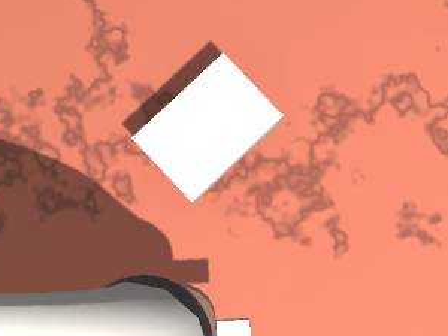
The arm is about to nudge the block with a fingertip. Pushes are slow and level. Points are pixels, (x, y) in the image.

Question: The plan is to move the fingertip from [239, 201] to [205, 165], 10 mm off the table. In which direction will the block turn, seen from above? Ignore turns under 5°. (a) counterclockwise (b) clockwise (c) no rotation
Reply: b
